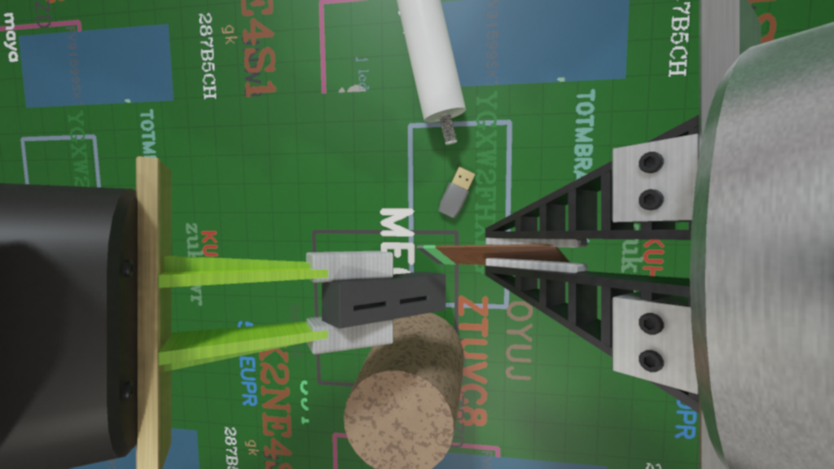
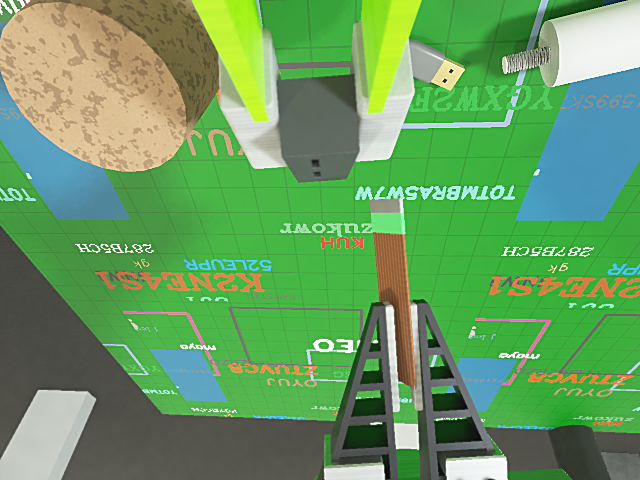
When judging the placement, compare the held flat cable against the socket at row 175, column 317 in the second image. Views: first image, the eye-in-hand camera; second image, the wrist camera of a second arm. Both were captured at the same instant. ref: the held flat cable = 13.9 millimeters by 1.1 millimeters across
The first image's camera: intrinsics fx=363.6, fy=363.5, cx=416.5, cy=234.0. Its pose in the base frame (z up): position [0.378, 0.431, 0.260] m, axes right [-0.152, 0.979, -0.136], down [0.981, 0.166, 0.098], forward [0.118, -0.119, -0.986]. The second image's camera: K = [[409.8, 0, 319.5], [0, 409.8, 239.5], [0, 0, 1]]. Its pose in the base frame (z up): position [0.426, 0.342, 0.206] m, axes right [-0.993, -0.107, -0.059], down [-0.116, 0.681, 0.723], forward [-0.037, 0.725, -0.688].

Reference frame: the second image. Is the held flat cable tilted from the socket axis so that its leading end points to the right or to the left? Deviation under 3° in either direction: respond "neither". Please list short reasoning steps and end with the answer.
Leading end at (385, 199)
50 mm back along its center line: (399, 360)
If it were straight, that would be at (395, 366)
The difference has a component of 4.8 px to the right
At about 3.32 px/mm, that's 4.8 / 3.32 = 1.4 mm
Its rear end leans asin(1.4 / 50) = 2° that way, so its leading end points to the left
Answer: neither

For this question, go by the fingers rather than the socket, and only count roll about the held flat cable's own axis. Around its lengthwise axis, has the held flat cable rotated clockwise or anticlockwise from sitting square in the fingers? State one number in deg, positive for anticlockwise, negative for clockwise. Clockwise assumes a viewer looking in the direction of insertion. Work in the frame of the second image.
-30

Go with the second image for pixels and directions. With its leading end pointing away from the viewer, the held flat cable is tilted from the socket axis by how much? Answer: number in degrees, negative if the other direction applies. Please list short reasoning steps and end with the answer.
If it were straight, the held flat cable would be seen about 87° from end-on
It's seen about 93° from end-on
Its rear end leans 93 - 87 = 6° away from the viewer, so its leading end points toward the viewer
Answer: -6

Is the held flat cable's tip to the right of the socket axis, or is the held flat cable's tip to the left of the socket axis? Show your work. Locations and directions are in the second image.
Leading end at (385, 199), socket at (317, 175)
Gap along the axis ≈ 8.4 mm
Pushed straight in, it lands at (383, 170)
Its miss has a component of 66.5 px to the right
Scale that way ≈ 3.42 px/mm
Offset = 66.5 / 3.42 = 19.4 mm
Answer: right

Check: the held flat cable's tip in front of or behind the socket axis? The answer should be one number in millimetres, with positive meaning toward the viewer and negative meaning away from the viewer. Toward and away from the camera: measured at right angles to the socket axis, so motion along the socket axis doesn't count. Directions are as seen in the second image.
-1.6

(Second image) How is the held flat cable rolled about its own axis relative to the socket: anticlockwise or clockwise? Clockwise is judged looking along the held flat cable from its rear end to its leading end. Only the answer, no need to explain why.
clockwise

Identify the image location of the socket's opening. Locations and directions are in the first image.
(414, 299)

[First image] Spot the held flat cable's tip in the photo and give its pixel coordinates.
(427, 255)

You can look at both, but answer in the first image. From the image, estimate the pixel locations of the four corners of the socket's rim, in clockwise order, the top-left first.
(400, 299), (427, 296), (427, 300), (400, 304)

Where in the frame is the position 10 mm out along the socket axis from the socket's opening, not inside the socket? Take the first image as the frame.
(429, 303)

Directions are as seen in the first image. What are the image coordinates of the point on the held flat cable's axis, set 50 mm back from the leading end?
(542, 255)

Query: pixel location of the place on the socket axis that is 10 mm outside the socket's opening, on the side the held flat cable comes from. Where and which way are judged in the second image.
(319, 209)

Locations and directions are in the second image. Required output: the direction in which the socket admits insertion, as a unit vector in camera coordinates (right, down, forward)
[-0.07, -1.00, -0.04]

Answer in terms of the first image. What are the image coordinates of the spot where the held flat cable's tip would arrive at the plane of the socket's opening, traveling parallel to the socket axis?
(415, 254)
